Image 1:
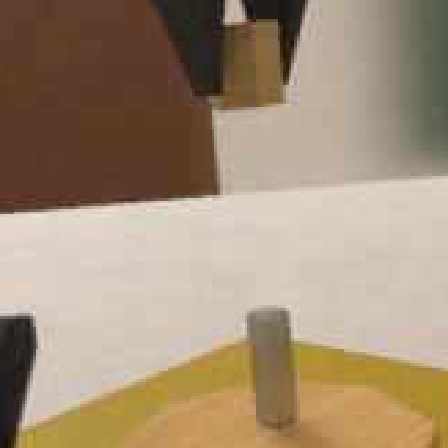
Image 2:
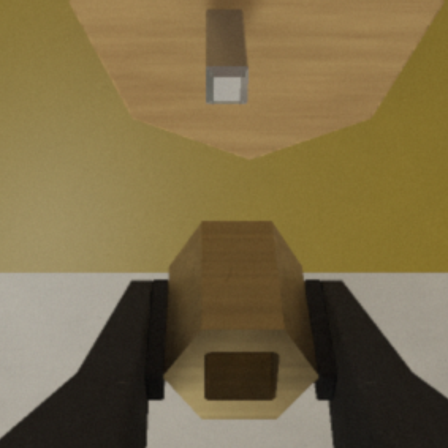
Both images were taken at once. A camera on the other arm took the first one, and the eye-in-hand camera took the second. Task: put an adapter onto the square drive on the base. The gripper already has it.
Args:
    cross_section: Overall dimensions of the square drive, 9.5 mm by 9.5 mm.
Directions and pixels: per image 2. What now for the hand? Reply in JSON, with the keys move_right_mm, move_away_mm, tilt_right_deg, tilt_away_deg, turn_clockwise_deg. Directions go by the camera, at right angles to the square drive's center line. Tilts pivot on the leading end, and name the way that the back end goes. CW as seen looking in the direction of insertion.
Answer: {"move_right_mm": 0.0, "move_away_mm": 0.0, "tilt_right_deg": 0, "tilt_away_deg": 0, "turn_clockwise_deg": 0}
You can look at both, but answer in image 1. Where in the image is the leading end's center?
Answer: [248, 107]
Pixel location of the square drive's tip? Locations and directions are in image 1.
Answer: [267, 309]
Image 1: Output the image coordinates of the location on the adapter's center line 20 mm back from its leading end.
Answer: [241, 34]
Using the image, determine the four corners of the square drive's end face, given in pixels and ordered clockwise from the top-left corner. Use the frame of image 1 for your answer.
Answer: [248, 310], [266, 304], [285, 307], [268, 314]
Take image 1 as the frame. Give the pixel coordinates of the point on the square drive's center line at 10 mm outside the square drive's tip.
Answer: [264, 276]
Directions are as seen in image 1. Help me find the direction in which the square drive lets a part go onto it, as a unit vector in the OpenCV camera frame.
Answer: [0.10, 0.98, 0.19]
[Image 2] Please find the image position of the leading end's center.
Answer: [235, 265]
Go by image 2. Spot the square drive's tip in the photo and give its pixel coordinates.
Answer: [227, 89]
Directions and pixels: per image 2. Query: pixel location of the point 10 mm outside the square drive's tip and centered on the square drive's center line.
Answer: [228, 111]
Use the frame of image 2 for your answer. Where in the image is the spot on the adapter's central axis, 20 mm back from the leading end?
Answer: [240, 361]
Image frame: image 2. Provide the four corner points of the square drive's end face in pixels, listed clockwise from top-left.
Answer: [209, 73], [245, 73], [244, 104], [209, 104]
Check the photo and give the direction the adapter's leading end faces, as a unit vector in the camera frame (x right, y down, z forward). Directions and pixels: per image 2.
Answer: [0.00, -0.61, 0.79]
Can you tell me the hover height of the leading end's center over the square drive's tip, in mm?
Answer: 59.3 mm
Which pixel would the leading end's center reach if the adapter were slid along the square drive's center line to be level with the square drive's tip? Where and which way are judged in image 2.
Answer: [227, 89]
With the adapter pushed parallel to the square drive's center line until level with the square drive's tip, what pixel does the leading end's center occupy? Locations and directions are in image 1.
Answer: [267, 309]
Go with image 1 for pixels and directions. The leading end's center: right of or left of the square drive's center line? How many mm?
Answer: 0.0 mm
